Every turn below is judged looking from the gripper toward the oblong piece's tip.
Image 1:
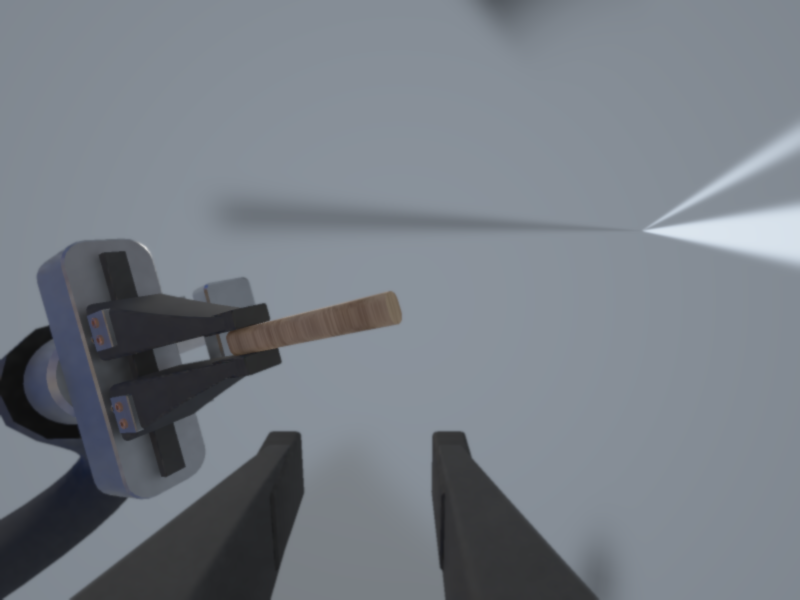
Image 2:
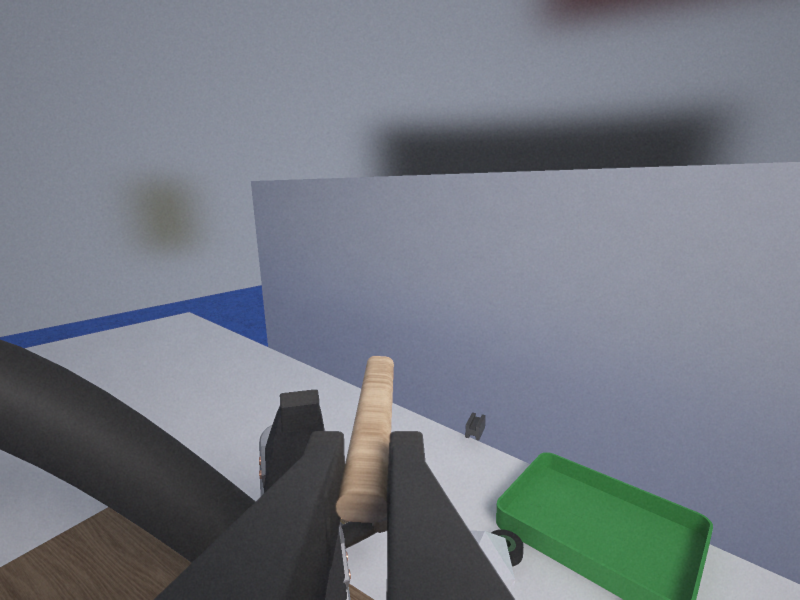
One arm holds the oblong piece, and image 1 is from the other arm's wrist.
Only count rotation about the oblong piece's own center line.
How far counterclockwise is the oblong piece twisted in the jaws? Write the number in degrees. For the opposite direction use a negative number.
-3.8
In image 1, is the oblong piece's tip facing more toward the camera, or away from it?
Toward
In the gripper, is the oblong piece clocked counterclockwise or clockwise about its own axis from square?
Clockwise
